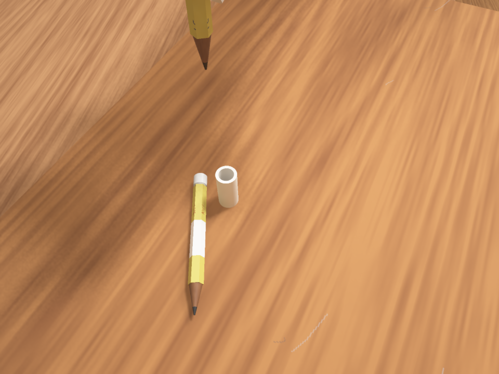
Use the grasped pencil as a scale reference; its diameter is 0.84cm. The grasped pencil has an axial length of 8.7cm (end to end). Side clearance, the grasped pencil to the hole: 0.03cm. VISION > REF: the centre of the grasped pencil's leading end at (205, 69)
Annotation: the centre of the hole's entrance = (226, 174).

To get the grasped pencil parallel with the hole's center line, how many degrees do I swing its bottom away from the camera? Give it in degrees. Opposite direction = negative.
2

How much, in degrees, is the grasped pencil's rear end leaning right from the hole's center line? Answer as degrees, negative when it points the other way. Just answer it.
0
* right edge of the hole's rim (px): (234, 173)
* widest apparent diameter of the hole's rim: 16 px
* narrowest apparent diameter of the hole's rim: 13 px
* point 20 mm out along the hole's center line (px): (223, 151)
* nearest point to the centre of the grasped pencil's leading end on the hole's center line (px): (215, 67)
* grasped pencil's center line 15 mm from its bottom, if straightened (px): (201, 35)
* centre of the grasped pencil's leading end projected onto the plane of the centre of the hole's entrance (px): (219, 175)
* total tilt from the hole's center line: 2°
